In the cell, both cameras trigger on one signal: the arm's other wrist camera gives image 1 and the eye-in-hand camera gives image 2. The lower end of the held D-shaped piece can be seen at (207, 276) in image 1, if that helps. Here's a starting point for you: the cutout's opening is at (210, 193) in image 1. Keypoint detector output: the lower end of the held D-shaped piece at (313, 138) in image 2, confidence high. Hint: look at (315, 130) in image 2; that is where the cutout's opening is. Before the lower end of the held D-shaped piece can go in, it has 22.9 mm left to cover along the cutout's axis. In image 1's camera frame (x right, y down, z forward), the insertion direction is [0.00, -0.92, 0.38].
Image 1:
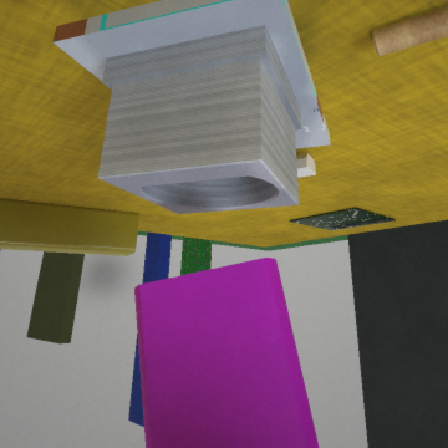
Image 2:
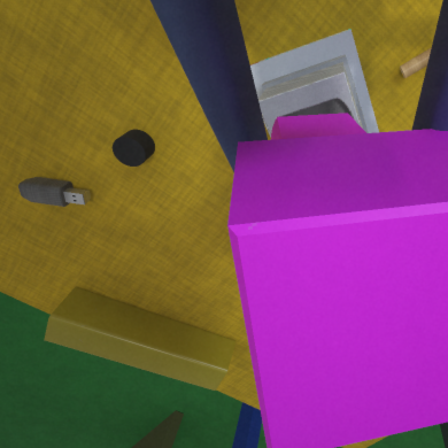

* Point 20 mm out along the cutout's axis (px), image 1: (207, 265)
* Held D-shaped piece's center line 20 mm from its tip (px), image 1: (221, 364)
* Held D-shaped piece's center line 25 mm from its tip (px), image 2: (323, 159)
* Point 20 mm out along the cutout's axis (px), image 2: (312, 146)
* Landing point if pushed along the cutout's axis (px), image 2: (316, 121)
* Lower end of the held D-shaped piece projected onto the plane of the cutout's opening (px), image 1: (211, 189)
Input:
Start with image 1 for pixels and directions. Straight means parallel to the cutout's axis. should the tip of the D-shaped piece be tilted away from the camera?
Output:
no
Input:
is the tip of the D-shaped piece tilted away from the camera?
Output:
yes
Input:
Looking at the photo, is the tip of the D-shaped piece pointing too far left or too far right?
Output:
It's pointing too far left.
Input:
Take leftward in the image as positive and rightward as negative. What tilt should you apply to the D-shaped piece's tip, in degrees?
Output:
-11°
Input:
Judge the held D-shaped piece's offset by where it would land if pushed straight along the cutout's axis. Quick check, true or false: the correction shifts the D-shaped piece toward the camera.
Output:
False
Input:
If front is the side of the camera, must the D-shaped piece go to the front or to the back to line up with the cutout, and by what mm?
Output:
To the back, 4.5 mm.
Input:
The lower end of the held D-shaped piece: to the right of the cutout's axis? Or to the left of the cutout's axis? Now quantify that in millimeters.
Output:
0.3 mm right
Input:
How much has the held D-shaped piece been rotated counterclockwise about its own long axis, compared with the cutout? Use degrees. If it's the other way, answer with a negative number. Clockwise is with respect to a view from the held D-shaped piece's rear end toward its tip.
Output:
-18
